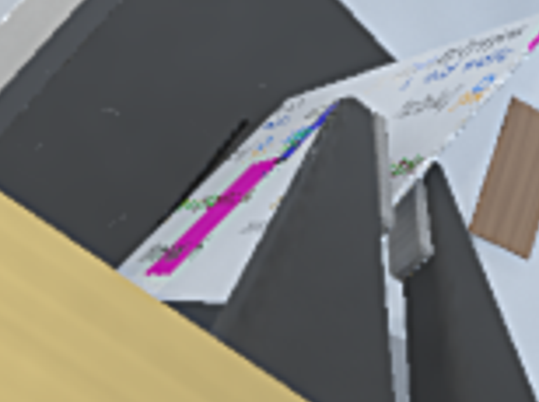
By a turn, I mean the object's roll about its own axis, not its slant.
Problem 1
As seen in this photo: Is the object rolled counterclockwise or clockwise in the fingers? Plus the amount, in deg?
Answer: 13° clockwise
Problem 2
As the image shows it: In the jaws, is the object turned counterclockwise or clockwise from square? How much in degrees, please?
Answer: 13° clockwise
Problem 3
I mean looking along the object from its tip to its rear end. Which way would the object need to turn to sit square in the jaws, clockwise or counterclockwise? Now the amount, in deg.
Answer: 13° clockwise
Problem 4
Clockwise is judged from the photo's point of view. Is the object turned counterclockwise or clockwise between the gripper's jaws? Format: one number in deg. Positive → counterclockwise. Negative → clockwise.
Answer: -13
